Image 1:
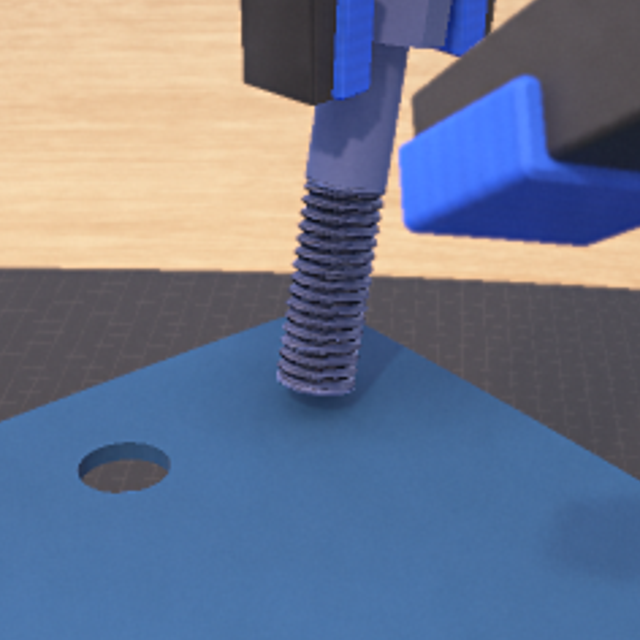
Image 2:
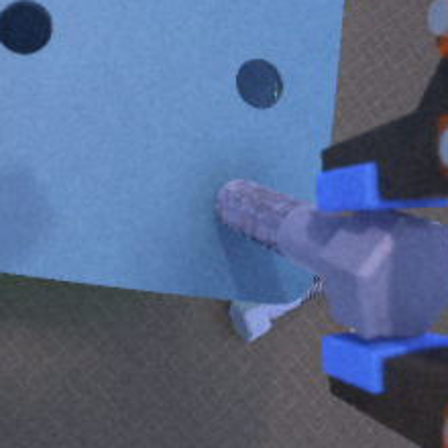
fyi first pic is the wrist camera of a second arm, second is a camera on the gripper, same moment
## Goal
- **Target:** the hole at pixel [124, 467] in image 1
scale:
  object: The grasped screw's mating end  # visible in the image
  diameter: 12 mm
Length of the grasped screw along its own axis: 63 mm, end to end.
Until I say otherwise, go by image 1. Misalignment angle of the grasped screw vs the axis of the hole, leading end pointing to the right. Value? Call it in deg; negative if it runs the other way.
-9

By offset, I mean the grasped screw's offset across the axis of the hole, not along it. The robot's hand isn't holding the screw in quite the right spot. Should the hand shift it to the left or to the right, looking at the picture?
It should shift it to the left.

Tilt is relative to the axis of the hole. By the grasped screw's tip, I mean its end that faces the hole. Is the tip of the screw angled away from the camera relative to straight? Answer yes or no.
no

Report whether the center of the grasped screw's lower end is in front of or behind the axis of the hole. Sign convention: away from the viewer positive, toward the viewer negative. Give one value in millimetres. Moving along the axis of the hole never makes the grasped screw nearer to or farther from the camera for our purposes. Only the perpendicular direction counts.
+15
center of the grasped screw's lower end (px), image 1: [314, 383]
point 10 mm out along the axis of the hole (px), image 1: [118, 405]
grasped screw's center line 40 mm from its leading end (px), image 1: [355, 116]
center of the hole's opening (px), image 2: [259, 83]
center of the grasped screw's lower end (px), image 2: [237, 203]
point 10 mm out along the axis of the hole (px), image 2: [279, 74]
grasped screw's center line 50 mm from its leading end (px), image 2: [366, 261]
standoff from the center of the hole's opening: 4 mm
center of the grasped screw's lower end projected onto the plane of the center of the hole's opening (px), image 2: [231, 204]
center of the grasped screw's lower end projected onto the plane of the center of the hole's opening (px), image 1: [314, 404]
